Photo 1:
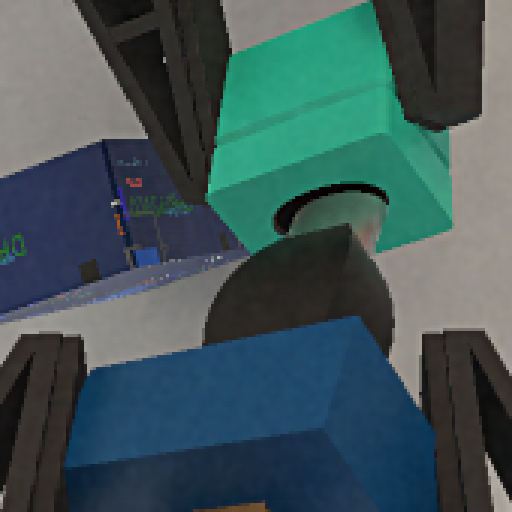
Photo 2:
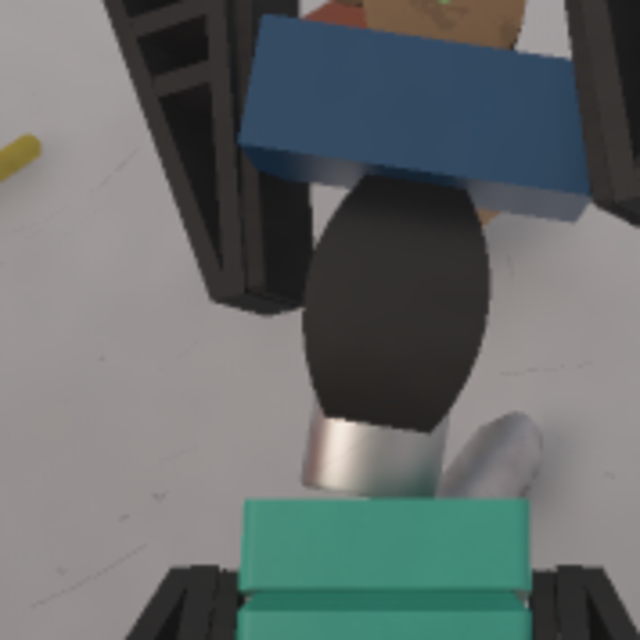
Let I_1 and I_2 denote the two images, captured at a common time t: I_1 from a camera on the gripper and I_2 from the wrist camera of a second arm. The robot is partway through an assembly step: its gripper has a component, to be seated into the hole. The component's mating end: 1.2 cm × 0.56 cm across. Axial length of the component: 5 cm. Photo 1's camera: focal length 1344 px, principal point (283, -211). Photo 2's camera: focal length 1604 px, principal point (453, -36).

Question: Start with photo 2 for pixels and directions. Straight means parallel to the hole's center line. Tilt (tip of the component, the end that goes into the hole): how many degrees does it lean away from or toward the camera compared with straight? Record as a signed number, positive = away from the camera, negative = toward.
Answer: 10.8°
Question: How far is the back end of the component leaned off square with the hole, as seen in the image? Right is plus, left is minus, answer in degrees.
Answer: 8.0°
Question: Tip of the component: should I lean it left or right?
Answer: Right.
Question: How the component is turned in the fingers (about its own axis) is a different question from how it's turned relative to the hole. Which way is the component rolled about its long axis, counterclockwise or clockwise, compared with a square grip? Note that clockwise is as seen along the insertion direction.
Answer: Counterclockwise
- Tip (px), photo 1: (341, 212)
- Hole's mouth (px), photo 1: (329, 211)
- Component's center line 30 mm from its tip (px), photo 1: (257, 442)
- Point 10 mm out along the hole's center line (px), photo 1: (324, 286)
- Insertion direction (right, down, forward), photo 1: [0.08, -0.52, 0.85]
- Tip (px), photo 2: (367, 496)
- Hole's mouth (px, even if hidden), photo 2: (389, 513)
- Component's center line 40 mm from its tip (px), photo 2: (438, 46)
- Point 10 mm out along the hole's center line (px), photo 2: (391, 395)
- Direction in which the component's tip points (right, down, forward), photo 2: [-0.15, 0.95, -0.28]
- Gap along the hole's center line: 1.3 mm
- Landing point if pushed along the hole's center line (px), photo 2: (367, 512)
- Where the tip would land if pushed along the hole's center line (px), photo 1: (341, 203)
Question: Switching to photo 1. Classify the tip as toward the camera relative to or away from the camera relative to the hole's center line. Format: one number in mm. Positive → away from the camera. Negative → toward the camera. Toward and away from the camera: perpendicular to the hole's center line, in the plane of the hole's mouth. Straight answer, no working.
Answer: -1.5
